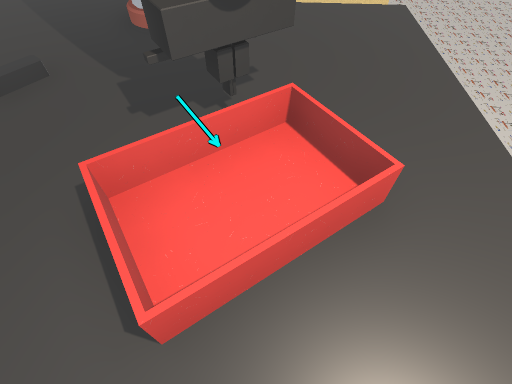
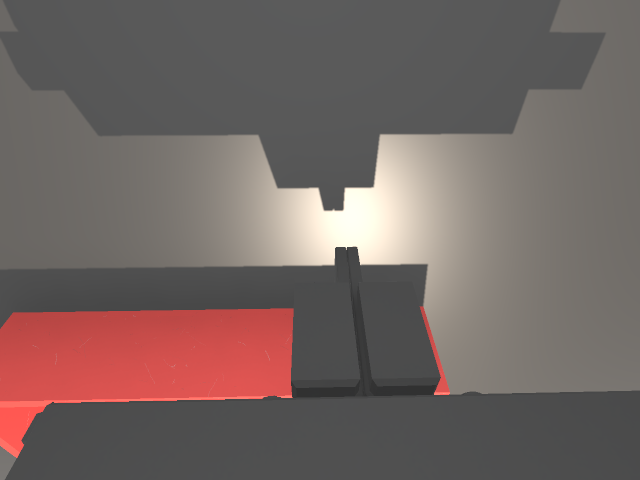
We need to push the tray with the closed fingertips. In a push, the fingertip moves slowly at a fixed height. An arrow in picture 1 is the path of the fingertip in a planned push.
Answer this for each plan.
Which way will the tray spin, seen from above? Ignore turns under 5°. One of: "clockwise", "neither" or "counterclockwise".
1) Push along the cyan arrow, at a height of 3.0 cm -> neither
